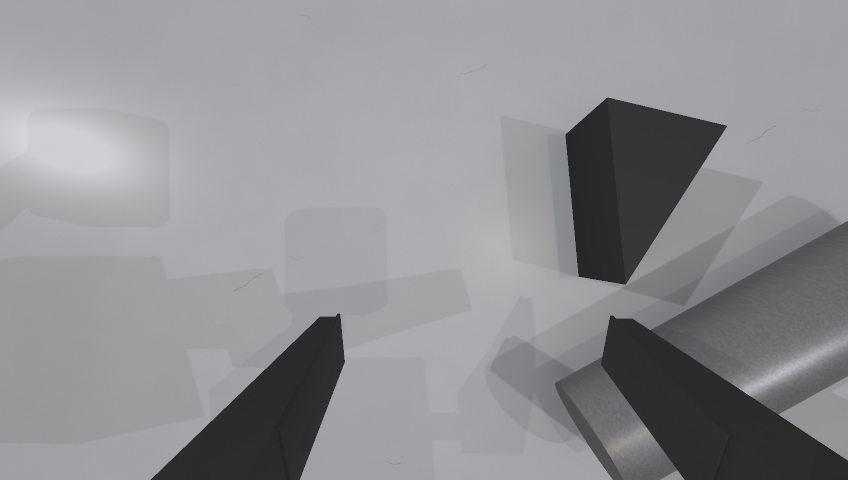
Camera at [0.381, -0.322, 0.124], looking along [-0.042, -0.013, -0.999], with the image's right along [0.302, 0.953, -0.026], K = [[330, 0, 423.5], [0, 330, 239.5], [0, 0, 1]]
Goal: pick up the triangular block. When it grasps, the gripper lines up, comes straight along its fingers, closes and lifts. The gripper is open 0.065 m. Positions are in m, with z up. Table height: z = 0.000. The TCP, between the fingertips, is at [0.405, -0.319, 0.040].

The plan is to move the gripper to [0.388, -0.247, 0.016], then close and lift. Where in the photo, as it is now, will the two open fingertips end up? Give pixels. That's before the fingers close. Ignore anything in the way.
[558, 200] and [764, 199]

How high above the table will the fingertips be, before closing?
0.016 m

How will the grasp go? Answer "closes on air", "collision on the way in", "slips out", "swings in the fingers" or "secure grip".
secure grip
